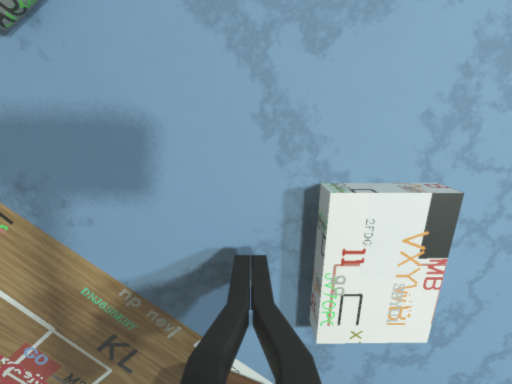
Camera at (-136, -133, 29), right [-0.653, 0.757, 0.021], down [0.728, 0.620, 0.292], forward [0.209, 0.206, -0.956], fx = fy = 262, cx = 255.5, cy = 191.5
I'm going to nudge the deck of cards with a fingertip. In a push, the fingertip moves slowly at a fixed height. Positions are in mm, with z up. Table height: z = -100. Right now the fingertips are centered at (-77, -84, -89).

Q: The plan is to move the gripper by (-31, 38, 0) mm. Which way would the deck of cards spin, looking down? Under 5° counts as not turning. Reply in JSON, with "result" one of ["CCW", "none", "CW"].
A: {"result": "none"}

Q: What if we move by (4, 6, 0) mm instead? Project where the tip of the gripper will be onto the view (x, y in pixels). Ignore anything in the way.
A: (253, 278)

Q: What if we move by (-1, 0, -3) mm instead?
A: (251, 262)
